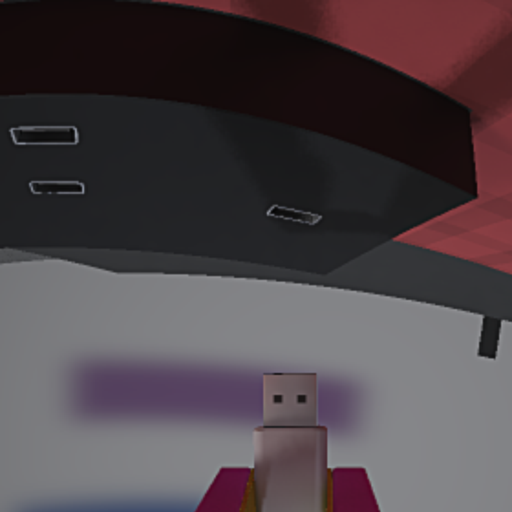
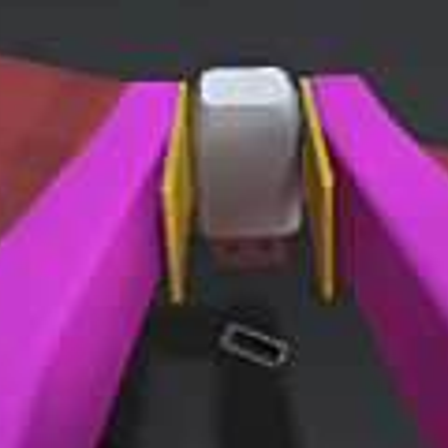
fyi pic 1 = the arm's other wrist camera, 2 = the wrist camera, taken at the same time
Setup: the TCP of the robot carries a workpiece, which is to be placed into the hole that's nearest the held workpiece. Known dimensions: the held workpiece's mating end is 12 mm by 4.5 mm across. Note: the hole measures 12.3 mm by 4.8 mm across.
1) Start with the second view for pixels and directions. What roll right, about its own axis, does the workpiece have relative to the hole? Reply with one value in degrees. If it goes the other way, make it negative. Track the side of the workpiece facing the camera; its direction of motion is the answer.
+27

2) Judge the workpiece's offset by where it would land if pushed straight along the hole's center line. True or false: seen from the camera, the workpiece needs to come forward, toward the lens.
False

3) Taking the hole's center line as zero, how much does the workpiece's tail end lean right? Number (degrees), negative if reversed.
-3
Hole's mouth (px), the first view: (294, 214)
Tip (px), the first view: (290, 373)
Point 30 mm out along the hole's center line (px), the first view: (286, 327)
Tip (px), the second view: (250, 255)
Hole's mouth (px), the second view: (254, 345)
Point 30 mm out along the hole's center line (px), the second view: (258, 271)
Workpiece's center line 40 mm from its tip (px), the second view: (243, 87)
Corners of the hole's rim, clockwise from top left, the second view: (233, 326), (285, 347), (276, 365), (223, 343)
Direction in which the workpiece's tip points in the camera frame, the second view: [-0.02, 0.75, 0.67]
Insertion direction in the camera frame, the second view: [-0.07, 0.73, 0.68]
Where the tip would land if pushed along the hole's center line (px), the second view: (245, 362)
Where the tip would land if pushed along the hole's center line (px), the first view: (301, 207)

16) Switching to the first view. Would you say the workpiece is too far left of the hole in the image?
No

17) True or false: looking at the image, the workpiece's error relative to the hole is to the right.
True

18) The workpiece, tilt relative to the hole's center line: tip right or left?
Left

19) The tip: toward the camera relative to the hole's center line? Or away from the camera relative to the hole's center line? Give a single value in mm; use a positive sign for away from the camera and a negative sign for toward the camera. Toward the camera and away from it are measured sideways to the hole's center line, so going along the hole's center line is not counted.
-4.2

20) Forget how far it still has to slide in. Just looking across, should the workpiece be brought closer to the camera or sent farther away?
farther away
